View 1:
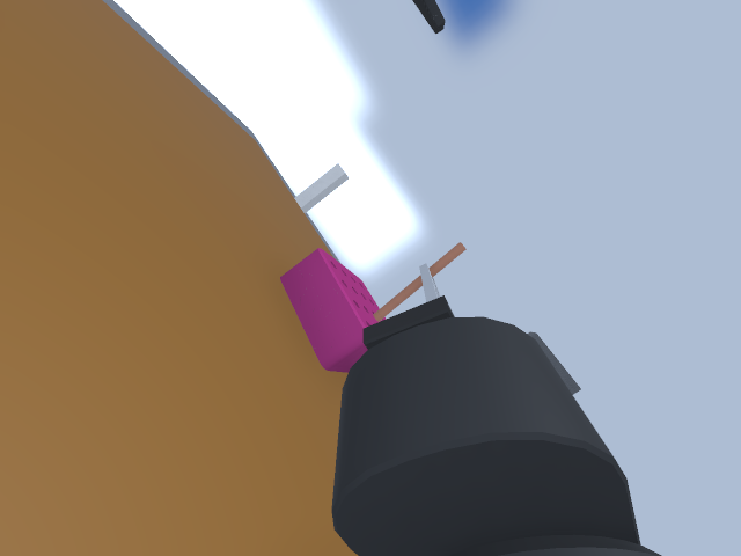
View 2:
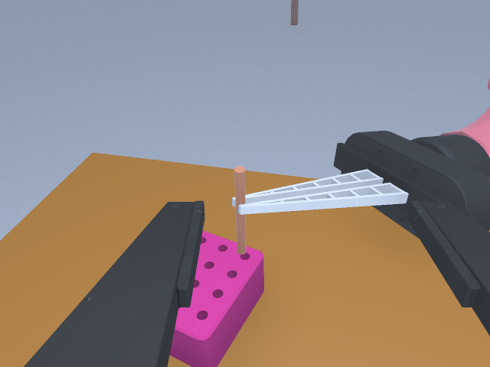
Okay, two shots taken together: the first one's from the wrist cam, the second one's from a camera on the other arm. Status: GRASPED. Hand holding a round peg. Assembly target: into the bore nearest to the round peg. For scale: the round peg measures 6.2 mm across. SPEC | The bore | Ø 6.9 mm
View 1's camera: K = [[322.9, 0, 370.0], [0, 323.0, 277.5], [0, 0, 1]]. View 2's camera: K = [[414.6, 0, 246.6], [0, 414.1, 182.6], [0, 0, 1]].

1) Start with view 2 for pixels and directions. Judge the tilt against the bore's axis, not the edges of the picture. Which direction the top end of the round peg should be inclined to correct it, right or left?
It should be inclined to the left.
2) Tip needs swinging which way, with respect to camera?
Toward the camera.
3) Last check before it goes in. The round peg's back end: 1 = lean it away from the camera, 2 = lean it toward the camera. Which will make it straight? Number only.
1
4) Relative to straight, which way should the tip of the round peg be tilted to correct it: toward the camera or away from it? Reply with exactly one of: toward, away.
toward
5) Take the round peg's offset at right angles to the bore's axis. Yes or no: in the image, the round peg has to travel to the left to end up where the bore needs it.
No
